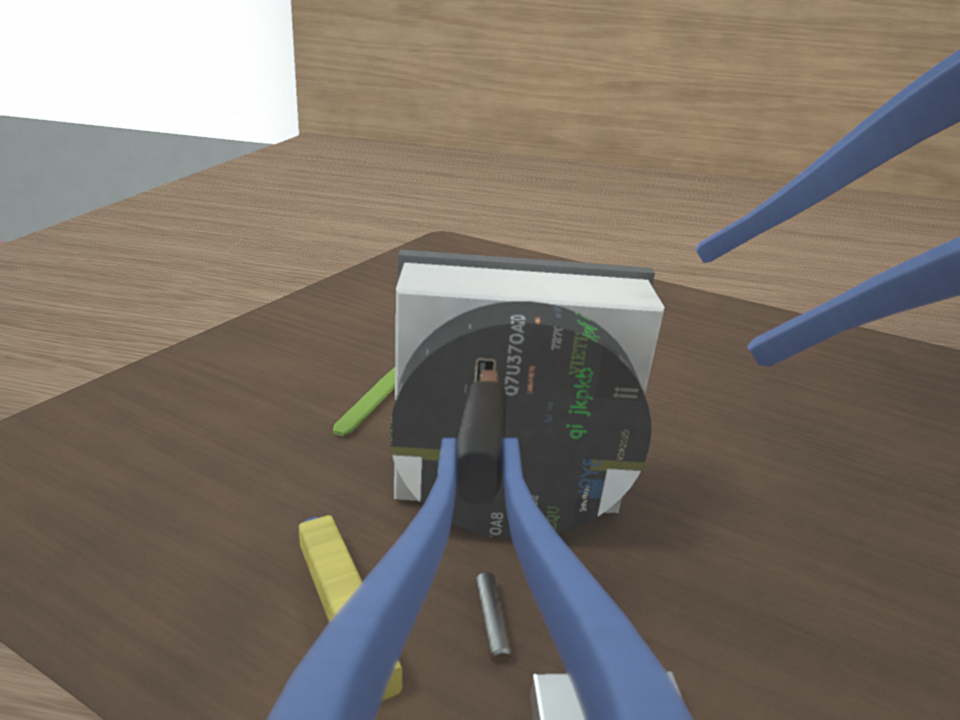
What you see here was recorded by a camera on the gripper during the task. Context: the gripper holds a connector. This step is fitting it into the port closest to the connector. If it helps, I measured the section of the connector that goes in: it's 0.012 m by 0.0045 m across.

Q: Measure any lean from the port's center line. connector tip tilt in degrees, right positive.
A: 3
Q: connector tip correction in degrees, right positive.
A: -3
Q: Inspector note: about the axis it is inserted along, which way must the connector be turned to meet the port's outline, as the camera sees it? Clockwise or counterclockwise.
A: clockwise
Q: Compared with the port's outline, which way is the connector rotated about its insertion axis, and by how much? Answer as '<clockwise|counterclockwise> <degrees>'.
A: counterclockwise 4
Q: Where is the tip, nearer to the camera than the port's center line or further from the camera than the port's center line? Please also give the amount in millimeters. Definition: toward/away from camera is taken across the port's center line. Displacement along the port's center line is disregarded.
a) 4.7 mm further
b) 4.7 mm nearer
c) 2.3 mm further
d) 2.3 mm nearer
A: b
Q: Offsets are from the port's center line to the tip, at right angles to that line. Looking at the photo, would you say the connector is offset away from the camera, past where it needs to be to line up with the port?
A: No
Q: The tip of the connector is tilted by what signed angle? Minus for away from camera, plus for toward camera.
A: -11°
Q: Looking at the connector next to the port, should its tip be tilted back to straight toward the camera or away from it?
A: Its tip should be tilted back toward the camera.
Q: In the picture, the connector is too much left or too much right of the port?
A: Too much right
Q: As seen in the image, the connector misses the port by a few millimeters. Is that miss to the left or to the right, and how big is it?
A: To the right, 1.5 mm
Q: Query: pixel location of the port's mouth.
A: [484, 377]
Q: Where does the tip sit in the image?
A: [489, 390]
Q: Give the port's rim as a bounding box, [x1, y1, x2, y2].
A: [475, 359, 494, 395]
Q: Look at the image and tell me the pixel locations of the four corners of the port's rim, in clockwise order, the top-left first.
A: [477, 359], [494, 360], [491, 395], [475, 394]
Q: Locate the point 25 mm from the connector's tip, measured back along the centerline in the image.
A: [484, 424]
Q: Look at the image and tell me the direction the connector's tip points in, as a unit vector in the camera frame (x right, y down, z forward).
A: [0.06, -0.30, 0.95]
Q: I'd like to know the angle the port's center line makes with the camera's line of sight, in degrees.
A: 30
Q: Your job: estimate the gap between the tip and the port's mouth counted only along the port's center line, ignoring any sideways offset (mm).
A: 15.3
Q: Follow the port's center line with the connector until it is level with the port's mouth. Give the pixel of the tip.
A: [489, 364]
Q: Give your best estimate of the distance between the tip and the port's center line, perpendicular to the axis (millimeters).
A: 4.9
